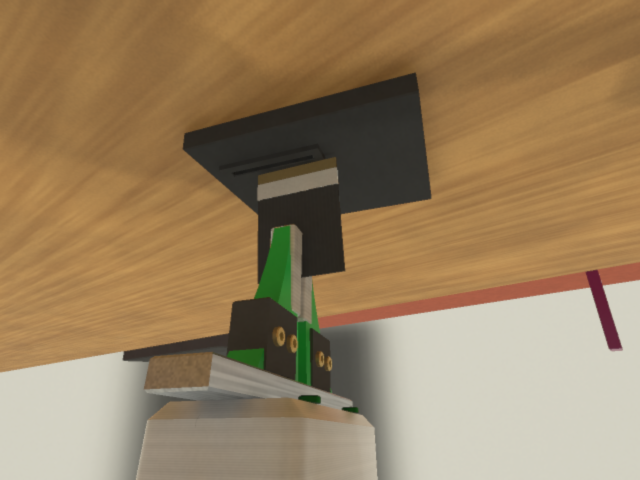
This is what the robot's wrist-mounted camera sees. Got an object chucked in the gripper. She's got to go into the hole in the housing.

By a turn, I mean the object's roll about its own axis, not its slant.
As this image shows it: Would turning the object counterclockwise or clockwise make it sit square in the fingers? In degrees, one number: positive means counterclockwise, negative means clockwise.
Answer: -0.1
